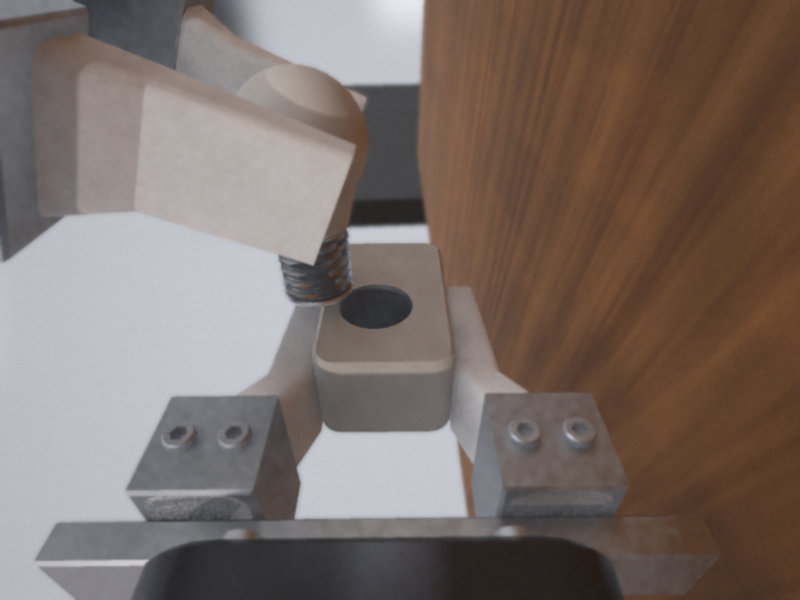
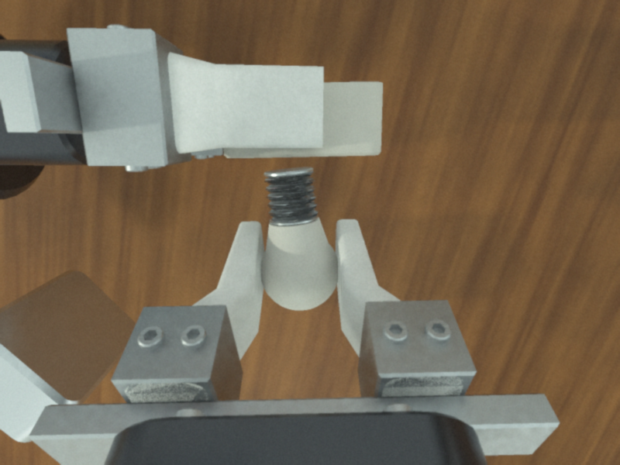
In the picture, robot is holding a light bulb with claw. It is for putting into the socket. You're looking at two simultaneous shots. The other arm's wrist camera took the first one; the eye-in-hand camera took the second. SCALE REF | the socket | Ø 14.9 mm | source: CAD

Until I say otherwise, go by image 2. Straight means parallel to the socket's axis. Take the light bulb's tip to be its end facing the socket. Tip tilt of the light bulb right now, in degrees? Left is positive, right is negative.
+4°

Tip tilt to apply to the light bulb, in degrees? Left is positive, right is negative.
-4°
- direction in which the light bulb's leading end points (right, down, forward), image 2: [-0.10, -0.96, -0.25]
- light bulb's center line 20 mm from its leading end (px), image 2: [296, 241]
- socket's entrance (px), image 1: [375, 305]
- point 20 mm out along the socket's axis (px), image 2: [290, 221]
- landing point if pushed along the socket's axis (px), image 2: [288, 157]
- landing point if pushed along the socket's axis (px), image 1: [320, 303]
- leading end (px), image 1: [319, 290]
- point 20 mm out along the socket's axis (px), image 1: [371, 214]
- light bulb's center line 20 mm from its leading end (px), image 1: [306, 192]
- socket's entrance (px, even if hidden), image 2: [287, 155]

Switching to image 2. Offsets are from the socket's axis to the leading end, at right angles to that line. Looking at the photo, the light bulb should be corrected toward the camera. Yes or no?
No

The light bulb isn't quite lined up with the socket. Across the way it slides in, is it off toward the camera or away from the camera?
toward
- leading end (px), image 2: [288, 169]
